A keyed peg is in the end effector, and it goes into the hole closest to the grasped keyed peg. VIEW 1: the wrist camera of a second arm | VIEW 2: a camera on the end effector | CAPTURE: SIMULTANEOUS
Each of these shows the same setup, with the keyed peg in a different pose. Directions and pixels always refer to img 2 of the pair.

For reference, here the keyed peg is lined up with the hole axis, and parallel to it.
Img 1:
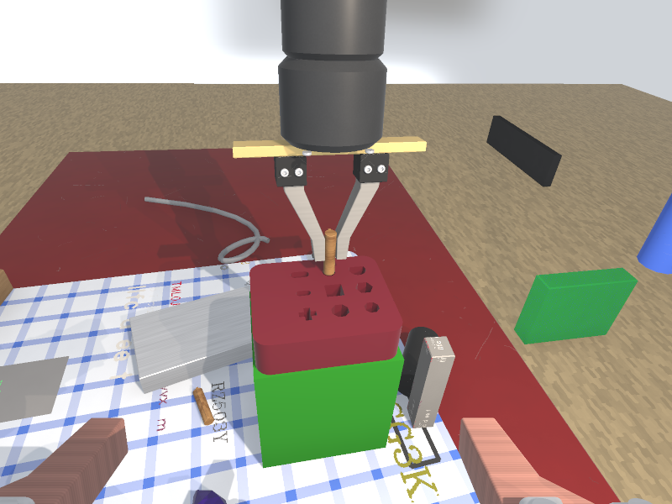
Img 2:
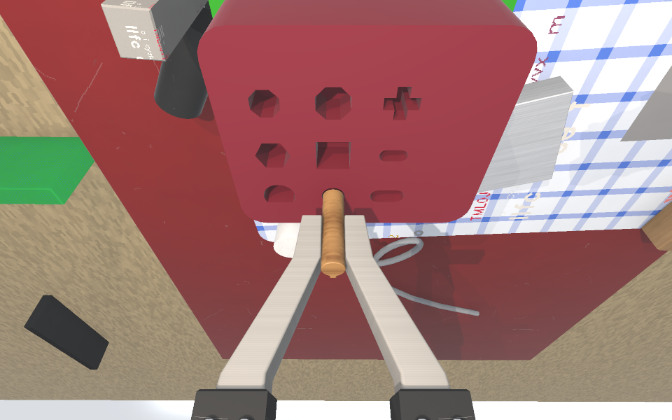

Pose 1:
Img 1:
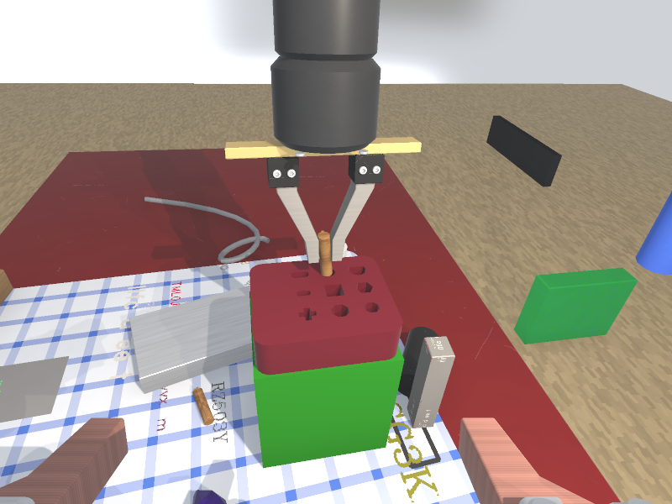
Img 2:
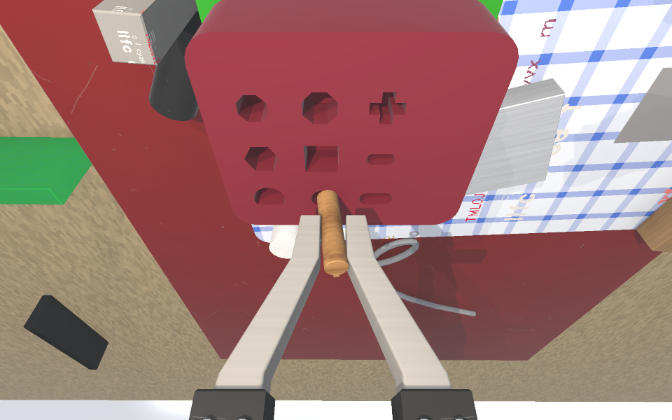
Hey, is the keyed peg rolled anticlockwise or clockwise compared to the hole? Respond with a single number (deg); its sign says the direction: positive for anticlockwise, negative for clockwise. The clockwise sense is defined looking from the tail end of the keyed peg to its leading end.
0
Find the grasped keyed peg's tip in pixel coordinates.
(327, 197)
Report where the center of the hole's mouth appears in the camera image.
(322, 198)
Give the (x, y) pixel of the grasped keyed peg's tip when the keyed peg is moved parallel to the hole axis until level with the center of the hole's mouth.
(327, 196)
